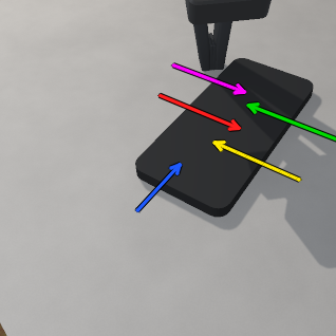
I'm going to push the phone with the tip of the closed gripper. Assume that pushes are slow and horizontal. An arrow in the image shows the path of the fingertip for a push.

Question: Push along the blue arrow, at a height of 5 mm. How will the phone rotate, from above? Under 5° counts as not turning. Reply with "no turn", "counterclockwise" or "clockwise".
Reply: no turn
